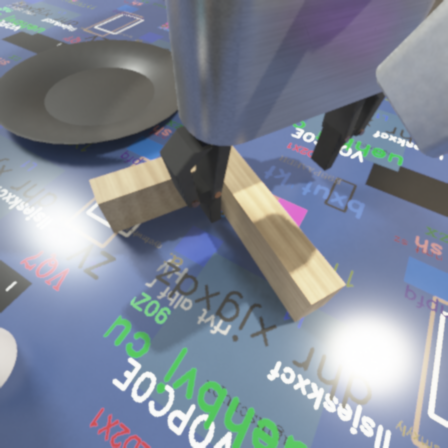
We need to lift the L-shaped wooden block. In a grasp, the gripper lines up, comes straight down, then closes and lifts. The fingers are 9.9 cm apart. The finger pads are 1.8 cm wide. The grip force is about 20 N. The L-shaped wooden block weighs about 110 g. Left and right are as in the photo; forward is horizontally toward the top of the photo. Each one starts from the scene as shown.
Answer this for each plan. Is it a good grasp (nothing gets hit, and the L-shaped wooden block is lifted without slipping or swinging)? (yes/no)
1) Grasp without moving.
yes
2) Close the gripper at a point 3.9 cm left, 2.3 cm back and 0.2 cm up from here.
yes
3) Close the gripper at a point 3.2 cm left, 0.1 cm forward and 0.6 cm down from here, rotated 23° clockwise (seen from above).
no
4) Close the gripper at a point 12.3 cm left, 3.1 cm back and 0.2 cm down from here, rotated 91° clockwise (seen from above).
yes
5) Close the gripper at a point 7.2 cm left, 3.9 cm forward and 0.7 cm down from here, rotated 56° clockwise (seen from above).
no
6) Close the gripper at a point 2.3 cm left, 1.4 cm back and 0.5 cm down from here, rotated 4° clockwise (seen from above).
yes
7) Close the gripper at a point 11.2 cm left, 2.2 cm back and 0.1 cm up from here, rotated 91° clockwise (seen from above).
yes
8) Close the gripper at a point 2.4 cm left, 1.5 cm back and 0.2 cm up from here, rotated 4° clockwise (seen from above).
yes
